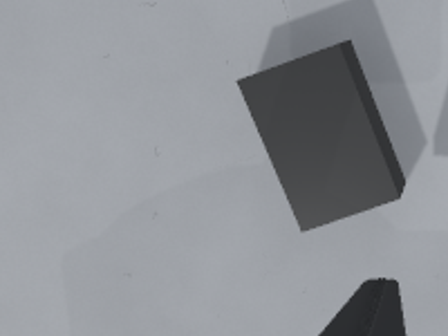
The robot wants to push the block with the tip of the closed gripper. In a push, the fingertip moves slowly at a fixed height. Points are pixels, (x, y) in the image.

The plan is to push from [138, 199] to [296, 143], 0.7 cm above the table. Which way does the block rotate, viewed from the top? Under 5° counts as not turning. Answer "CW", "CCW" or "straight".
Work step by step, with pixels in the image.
In the image, it goes mostly right.
The center of mass is at [326, 134].
The push's line passes through the center of mass.
Pushing right, through the center of mass, slides it with almost no turn.
Answer: straight
